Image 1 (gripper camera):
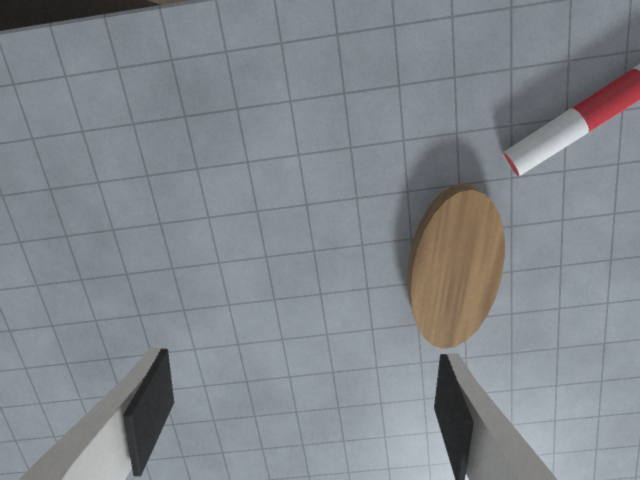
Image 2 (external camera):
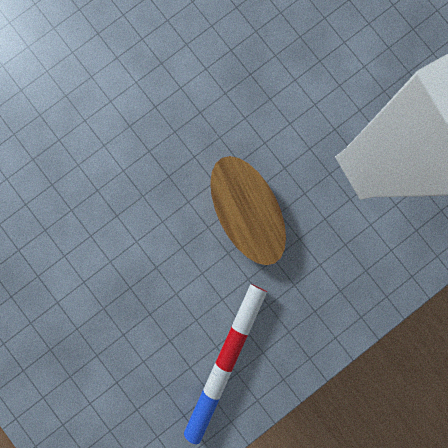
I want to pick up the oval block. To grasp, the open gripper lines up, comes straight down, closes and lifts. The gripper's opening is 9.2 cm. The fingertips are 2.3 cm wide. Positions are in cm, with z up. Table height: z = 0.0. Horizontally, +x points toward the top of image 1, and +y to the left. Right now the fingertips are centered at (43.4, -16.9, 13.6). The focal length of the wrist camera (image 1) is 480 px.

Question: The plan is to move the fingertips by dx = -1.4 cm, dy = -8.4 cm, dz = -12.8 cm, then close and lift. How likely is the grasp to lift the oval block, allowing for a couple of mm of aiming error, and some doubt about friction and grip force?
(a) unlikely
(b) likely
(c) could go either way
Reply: b

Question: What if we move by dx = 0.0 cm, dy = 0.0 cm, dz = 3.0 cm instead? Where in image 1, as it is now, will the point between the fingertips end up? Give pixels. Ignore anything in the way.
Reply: (298, 442)

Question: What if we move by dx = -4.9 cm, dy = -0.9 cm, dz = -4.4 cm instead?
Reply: (329, 408)

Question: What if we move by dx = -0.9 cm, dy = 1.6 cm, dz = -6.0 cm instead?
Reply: (276, 314)
